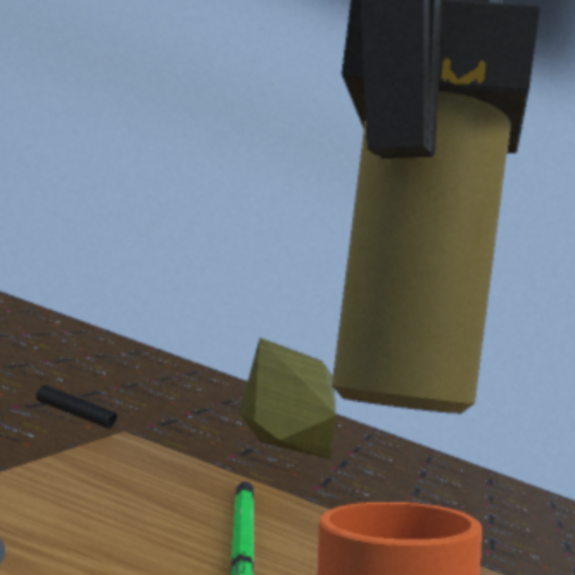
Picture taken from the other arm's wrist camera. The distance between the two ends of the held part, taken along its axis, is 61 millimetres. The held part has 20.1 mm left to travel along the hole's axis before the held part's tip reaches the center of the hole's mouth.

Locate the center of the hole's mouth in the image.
[400, 520]
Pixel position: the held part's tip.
[401, 406]
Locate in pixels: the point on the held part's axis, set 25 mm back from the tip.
[420, 258]
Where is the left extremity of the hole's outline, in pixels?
[329, 516]
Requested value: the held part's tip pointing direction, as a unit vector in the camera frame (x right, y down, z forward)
[-0.13, 0.99, 0.00]
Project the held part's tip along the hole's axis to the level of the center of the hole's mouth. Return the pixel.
[396, 524]
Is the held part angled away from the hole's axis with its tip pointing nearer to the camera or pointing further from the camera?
nearer
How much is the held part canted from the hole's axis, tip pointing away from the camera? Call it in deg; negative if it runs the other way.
-3.5
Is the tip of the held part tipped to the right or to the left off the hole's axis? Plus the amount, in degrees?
left, 4.8°
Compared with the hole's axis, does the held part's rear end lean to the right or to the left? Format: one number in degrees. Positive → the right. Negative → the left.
+4.8
